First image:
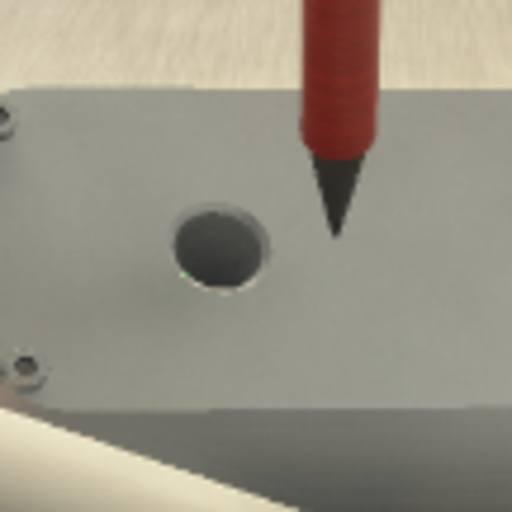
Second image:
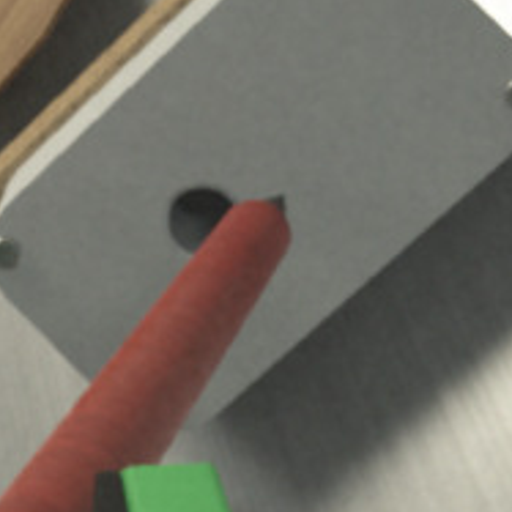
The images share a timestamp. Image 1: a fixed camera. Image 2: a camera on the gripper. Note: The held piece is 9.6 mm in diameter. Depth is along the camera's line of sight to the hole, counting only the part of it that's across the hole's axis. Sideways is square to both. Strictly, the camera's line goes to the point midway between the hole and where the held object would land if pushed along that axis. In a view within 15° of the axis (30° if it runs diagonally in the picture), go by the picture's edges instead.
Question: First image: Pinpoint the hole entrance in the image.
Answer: (219, 246)

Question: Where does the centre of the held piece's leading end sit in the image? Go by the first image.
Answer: (335, 235)

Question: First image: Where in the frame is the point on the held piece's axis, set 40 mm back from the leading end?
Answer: (341, 31)

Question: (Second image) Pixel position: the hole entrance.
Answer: (203, 223)

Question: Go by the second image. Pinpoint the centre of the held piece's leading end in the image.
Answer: (281, 197)

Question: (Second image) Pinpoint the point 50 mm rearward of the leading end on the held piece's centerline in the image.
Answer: (214, 293)

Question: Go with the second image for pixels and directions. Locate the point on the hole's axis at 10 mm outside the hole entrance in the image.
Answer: (206, 239)

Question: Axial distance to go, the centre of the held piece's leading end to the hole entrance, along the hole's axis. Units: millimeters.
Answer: 9 mm

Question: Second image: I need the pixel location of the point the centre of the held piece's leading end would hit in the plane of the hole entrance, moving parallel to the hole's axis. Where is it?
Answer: (277, 184)

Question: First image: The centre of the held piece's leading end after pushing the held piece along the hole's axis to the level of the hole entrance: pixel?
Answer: (320, 268)

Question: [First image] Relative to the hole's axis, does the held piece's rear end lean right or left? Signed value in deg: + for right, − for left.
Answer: -14

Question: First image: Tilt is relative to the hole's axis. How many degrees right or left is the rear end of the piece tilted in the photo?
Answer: 14° left.

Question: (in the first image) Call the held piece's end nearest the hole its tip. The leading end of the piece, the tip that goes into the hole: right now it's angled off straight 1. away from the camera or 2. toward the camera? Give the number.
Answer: 2
